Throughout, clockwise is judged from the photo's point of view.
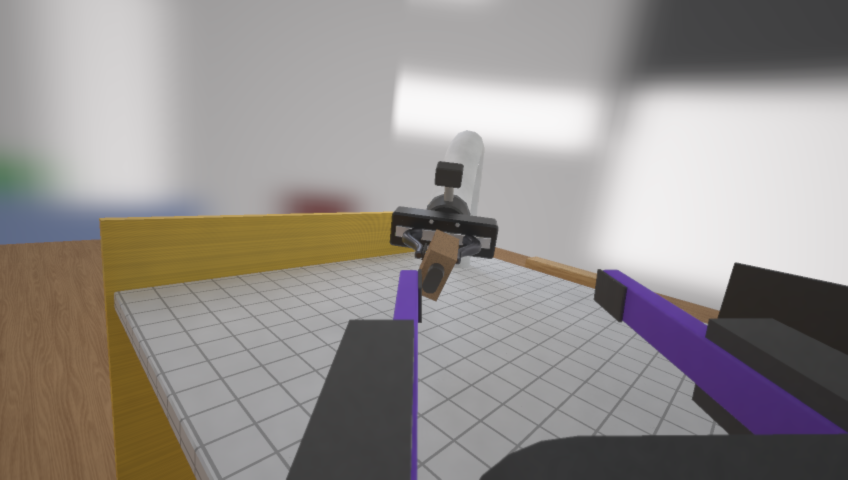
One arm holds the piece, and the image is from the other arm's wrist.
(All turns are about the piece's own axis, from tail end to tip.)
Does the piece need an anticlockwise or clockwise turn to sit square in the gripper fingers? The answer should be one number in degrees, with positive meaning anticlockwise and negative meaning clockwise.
+17
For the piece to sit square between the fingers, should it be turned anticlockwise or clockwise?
anticlockwise
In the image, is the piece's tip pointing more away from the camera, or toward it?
toward
